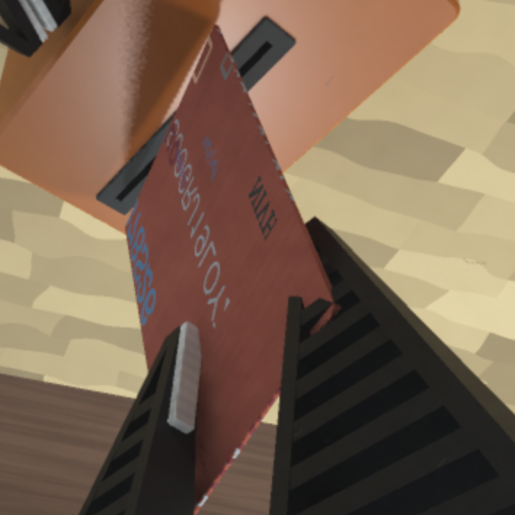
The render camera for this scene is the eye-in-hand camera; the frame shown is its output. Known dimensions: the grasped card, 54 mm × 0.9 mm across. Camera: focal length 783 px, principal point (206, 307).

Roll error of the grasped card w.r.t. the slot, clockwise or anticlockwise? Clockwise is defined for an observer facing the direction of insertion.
anticlockwise
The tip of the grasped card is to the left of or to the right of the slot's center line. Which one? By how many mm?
left, 4.6 mm
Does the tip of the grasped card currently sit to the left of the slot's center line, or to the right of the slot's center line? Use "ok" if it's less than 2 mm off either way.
left
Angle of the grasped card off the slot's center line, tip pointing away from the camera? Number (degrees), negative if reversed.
5.6
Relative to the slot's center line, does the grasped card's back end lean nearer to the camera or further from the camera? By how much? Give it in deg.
nearer, 5.6 deg
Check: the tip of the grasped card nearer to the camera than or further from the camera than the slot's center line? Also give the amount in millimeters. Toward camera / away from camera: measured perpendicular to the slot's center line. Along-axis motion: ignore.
nearer, 1.2 mm
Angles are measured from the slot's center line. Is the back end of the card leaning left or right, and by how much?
Right, 7.7°
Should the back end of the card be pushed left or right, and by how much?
Left, 7.7°
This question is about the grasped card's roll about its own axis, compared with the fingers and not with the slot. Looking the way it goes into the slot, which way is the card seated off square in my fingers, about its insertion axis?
Counterclockwise
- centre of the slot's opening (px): (187, 128)
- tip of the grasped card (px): (167, 134)
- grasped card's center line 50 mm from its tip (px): (205, 279)
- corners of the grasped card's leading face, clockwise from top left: (211, 29), (215, 31), (130, 223), (126, 222)
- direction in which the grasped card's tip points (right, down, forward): [-0.17, -0.68, 0.72]
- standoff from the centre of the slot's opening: 4.0 mm
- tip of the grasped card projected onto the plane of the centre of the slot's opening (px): (167, 124)
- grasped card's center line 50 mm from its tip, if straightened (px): (168, 300)
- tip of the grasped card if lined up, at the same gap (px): (187, 138)
